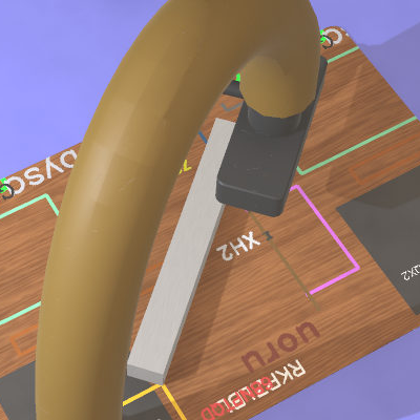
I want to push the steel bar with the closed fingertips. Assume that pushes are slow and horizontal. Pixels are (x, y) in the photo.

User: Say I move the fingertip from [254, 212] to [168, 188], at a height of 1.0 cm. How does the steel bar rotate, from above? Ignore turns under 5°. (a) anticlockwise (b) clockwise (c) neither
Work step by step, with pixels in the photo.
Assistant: In the photo, it goes mostly left.
The center of mass is at [190, 245].
The push's line passes above the center of mass.
Pushing left, above the center of mass, turns it counterclockwise.
Answer: a
